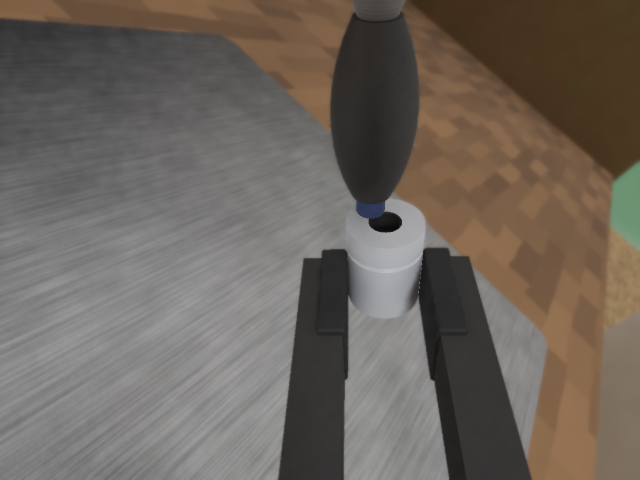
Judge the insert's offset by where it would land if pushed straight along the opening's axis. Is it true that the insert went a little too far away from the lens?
Yes
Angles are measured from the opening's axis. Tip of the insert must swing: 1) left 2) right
2
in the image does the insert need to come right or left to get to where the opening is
right
